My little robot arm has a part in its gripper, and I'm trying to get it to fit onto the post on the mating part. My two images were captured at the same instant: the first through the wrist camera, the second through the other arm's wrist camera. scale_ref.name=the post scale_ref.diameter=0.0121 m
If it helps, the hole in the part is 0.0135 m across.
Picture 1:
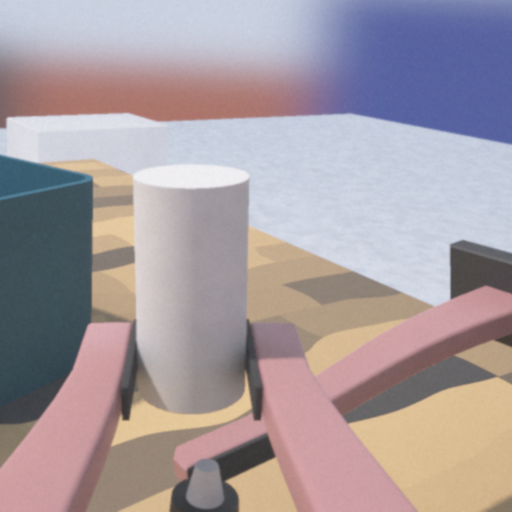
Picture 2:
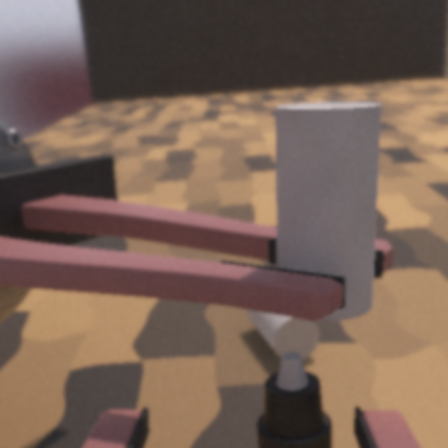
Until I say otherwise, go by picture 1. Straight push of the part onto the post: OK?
Not yet. Swing the part's top 3° to the right, pivoting on its bottom. Shift the part 3 mm to the right and 6 mm toward the viewer. Then push it straight on.
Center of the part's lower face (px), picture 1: (191, 388)
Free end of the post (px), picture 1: (207, 465)
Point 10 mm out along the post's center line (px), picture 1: (210, 409)
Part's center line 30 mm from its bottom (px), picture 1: (191, 208)
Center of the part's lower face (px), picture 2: (324, 305)
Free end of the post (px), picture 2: (291, 356)
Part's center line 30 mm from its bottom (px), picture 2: (327, 137)
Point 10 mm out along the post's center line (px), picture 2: (289, 308)
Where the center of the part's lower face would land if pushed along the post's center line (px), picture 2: (325, 355)
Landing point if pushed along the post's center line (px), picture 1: (188, 443)

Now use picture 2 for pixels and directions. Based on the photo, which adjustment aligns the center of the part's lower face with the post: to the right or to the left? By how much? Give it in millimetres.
Left, 7 mm
